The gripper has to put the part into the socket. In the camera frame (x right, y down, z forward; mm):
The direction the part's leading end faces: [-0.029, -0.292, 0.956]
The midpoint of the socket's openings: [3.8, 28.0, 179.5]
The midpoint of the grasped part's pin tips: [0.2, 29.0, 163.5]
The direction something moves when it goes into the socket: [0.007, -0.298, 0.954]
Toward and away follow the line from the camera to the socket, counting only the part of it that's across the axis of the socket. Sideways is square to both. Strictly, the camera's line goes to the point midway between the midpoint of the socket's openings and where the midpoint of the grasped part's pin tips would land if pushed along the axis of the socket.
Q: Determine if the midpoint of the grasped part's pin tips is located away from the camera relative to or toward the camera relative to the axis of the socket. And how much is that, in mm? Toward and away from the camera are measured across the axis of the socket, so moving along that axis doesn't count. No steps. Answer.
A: toward, 4 mm
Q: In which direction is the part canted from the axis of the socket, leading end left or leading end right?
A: left
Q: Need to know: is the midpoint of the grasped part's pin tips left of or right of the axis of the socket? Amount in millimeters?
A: left, 3 mm
